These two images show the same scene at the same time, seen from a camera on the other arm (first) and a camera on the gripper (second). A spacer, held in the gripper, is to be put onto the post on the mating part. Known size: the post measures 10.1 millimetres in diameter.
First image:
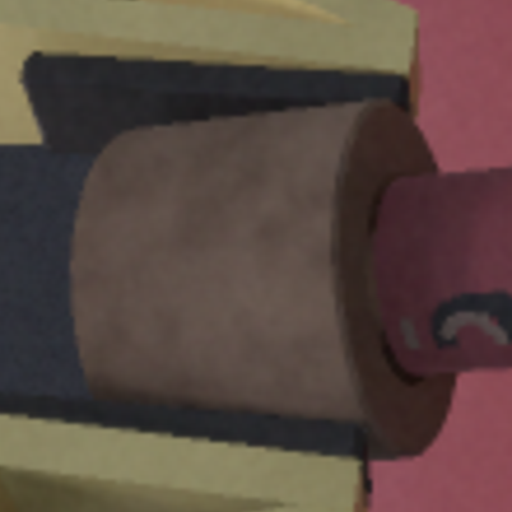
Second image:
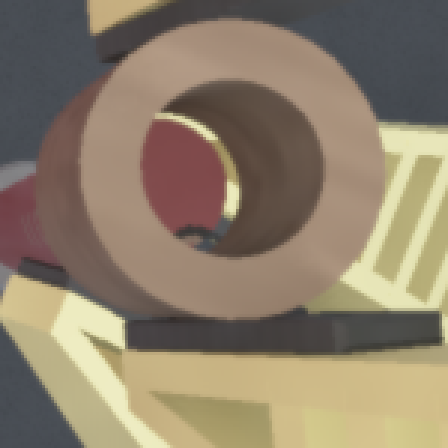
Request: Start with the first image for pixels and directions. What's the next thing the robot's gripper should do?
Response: It's lined up and straight, so guide it straight on.
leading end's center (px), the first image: (405, 278)
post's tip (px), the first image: (410, 276)
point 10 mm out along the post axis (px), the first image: (234, 290)
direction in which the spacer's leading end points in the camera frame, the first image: [0.92, -0.08, -0.38]
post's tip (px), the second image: (156, 186)
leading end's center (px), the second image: (161, 189)
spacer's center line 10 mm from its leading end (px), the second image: (208, 175)
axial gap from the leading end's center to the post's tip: 0 mm
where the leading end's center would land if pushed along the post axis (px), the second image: (160, 189)
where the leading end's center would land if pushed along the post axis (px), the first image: (408, 278)
